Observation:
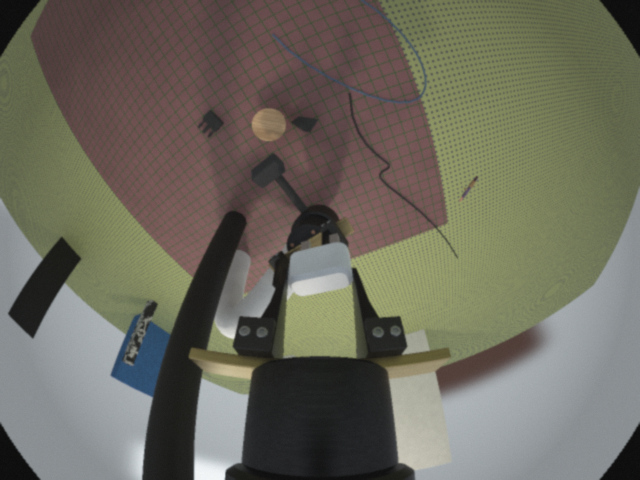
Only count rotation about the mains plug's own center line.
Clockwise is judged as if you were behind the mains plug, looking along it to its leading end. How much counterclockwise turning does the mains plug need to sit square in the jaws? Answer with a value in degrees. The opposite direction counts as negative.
-18
